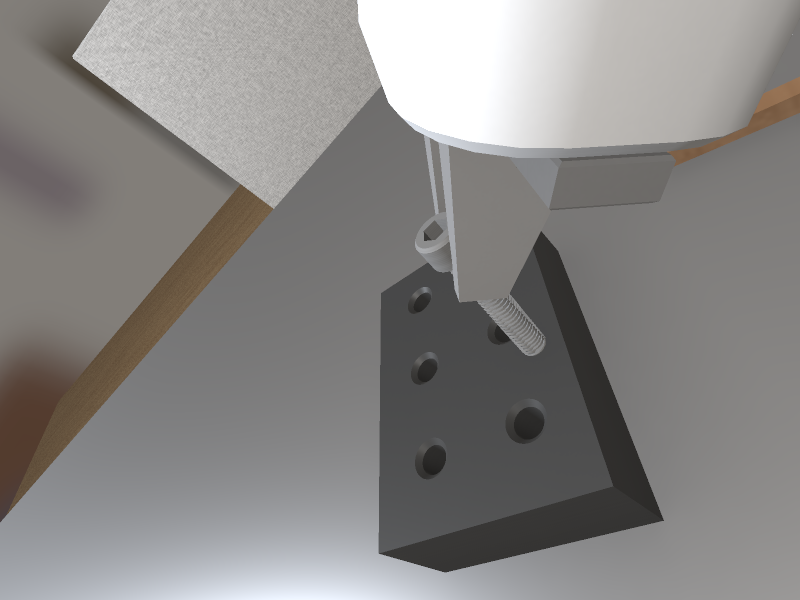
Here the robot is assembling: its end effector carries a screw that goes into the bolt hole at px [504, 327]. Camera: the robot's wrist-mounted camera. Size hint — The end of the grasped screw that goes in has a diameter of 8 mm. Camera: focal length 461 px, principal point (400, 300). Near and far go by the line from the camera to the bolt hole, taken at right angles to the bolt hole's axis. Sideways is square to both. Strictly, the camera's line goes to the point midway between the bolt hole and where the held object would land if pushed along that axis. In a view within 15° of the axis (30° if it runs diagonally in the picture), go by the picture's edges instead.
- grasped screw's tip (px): (533, 344)
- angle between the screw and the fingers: 37°
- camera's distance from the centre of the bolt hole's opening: 15.1 cm
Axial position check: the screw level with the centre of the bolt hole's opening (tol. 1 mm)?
yes
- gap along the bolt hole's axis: 0.0005 m
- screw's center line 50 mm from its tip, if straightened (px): (425, 249)
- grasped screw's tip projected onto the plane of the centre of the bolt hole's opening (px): (534, 345)
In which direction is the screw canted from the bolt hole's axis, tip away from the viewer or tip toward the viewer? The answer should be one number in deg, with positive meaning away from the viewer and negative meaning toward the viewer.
1
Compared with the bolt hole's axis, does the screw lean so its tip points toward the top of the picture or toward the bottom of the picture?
down
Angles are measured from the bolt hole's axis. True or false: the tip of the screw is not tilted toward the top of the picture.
True
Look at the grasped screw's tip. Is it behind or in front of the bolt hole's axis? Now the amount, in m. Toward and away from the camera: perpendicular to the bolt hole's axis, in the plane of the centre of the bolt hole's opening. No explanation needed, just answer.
in front, 0.0141 m
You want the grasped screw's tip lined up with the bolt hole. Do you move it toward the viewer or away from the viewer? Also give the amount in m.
away, 0.0141 m
